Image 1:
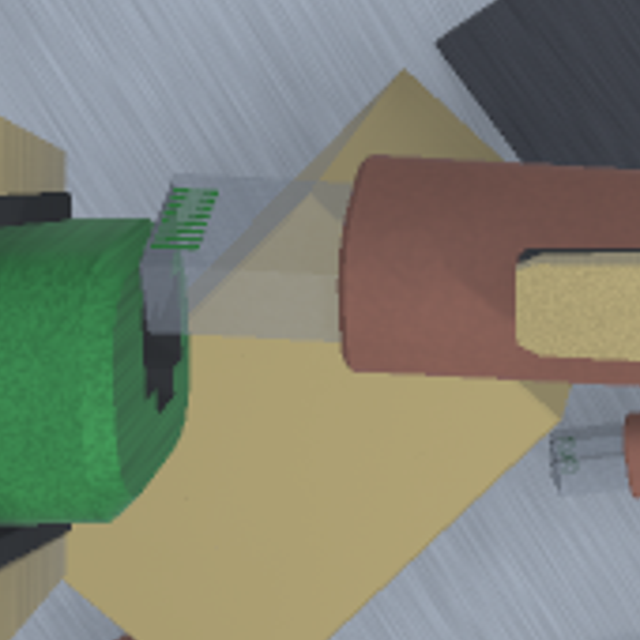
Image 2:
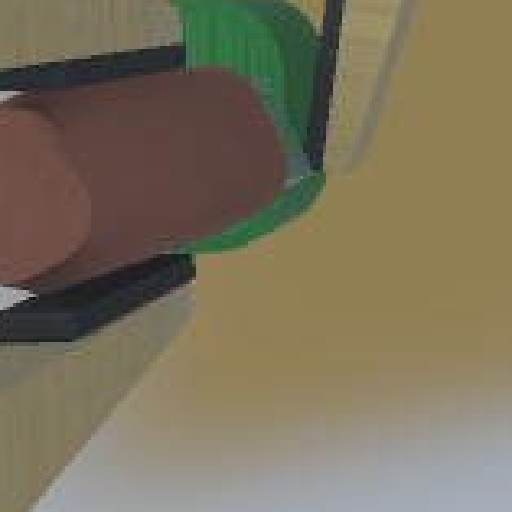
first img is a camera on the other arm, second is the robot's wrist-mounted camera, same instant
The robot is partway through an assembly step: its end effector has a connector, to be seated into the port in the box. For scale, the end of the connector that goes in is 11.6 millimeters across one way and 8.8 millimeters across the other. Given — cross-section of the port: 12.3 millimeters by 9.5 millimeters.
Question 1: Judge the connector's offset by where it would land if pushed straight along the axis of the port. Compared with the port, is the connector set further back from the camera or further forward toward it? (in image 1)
Further forward

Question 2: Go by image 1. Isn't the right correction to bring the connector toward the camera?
No

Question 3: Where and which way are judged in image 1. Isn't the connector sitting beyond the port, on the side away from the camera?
No

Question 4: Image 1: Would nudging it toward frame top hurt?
Yes

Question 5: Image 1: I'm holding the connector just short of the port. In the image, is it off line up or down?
up

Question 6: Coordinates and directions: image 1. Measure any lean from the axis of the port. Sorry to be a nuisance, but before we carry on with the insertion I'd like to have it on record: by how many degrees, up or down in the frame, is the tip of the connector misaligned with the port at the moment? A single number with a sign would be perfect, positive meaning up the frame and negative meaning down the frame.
+4°

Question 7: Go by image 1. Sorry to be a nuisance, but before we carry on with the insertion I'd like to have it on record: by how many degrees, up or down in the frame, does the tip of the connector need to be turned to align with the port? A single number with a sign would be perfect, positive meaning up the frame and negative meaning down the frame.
-4°
